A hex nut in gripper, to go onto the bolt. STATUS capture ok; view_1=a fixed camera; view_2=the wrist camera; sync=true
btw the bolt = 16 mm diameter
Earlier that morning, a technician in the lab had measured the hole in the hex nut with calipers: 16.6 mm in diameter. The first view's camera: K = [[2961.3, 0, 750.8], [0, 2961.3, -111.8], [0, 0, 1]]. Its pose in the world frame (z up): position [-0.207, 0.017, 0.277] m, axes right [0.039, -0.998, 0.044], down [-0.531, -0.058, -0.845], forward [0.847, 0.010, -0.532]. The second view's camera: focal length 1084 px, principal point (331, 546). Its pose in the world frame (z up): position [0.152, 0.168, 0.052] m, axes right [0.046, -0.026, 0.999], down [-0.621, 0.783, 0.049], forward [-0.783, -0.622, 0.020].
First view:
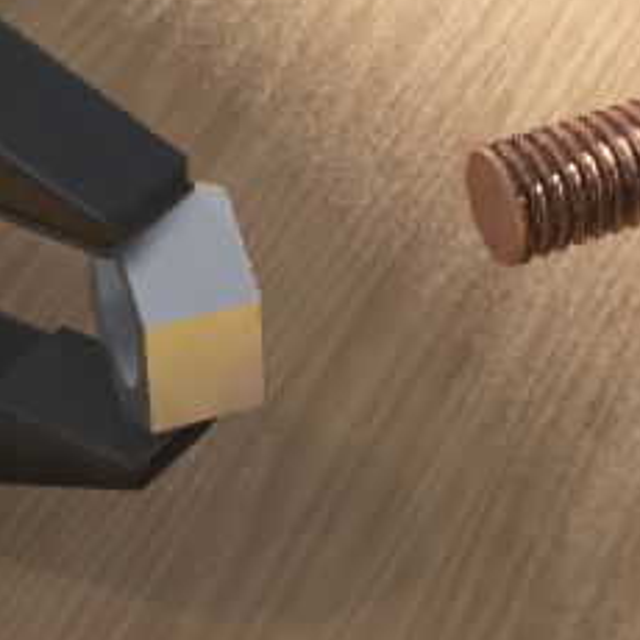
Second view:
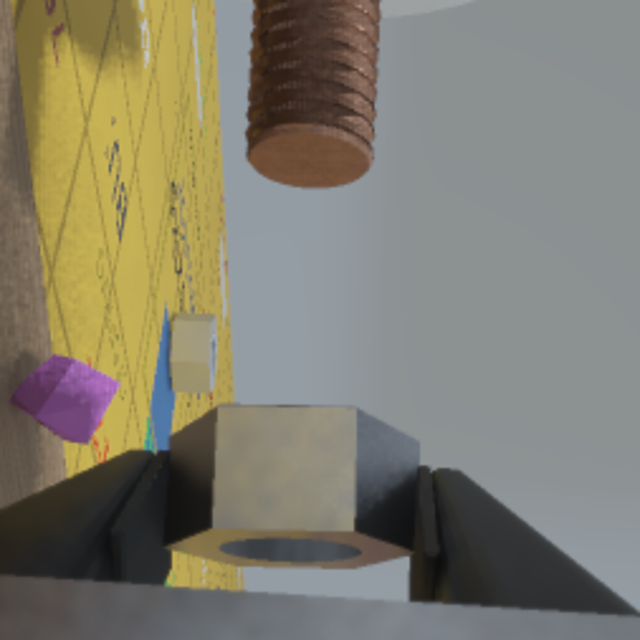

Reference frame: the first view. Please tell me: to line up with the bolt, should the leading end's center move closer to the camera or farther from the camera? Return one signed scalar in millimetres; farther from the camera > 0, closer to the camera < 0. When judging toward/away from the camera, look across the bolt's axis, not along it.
0
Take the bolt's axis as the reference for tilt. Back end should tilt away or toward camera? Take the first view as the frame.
toward
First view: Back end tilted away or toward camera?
away
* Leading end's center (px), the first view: (230, 289)
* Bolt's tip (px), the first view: (491, 207)
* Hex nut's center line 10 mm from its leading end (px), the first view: (147, 310)
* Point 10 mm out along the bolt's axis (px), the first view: (416, 230)
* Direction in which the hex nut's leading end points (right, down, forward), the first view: [0.89, -0.19, 0.41]
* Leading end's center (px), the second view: (293, 437)
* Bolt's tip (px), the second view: (309, 162)
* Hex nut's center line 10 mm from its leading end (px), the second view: (291, 520)
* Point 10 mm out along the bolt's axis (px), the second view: (305, 241)
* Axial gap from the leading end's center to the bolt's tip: 34 mm
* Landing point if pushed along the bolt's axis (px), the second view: (307, 162)
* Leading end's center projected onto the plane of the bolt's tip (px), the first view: (491, 208)
